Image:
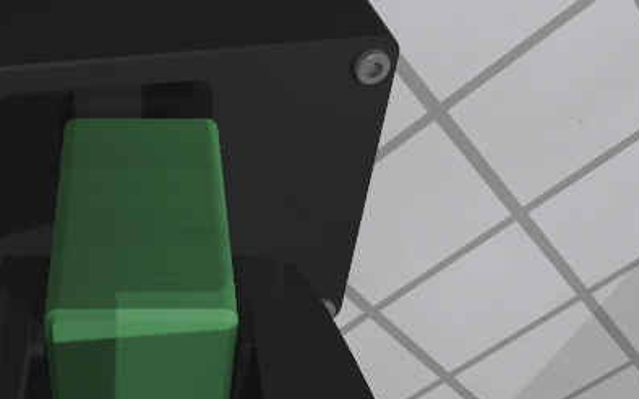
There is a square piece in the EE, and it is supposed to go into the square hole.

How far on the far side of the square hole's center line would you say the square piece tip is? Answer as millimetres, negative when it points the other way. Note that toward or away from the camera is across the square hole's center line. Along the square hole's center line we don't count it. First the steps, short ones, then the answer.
Leading end at (141, 177), square hole at (136, 151)
Gap along the axis ≈ 13.9 mm
Pushed straight in, it lands at (129, 132)
Its miss has a component of 20.0 px towards the camera
Scale that way ≈ 4.34 px/mm
Offset = 20.0 / 4.34 = 4.6 mm
Answer: -4.6
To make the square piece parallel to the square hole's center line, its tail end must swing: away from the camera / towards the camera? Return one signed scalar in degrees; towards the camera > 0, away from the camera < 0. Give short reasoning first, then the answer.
Leading end at (141, 177)
30 mm back along its center line: (141, 293)
If it were straight, that would be at (171, 294)
The difference has a component of 6.6 px towards the camera
At about 4.54 px/mm, that's 6.6 / 4.54 = 1.5 mm
Its tail end leans asin(1.5 / 30) = 3° that way, so its leading end points away from the camera
Answer: -3
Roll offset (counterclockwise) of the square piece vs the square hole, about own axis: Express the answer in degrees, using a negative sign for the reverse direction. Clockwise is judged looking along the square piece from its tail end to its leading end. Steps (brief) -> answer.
Across its leading end, its midline runs from (75, 177) to (207, 177)
Matched to the square hole, that would run from (75, 177) to (207, 177)
So it's rolled about 0°
Answer: 0
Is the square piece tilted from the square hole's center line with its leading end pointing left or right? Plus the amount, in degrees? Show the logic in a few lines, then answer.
Leading end at (141, 177)
30 mm back along its center line: (141, 293)
If it were straight, that would be at (171, 294)
The difference has a component of 29.5 px left
At about 6.47 px/mm, that's 29.5 / 6.47 = 4.6 mm
Its tail end leans asin(4.6 / 30) = 9° that way, so its leading end points right
Answer: 9° right
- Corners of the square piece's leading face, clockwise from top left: (71, 120), (210, 120), (203, 228), (78, 228)
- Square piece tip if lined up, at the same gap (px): (148, 196)
